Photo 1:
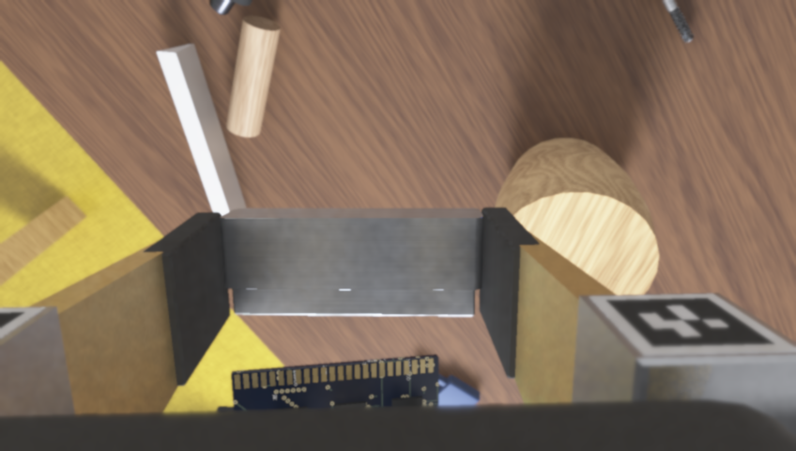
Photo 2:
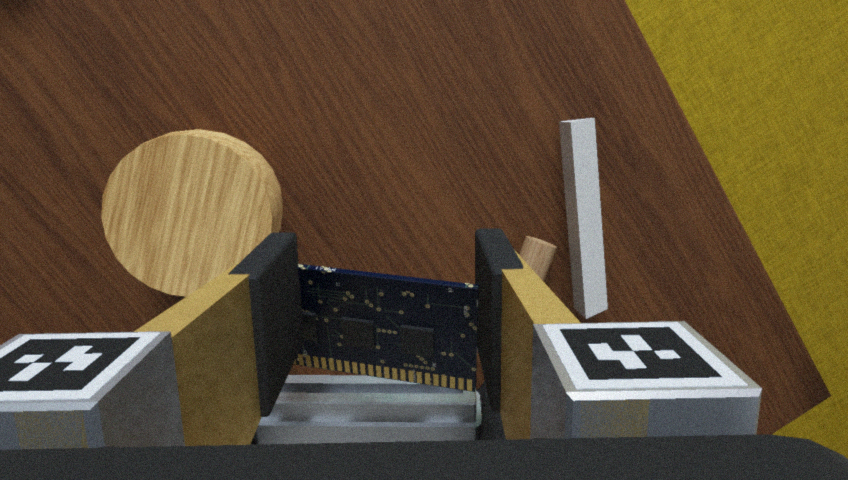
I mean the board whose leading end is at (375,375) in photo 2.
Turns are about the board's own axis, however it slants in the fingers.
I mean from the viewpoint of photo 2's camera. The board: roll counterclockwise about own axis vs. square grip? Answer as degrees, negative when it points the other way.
-14
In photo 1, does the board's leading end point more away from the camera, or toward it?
Toward
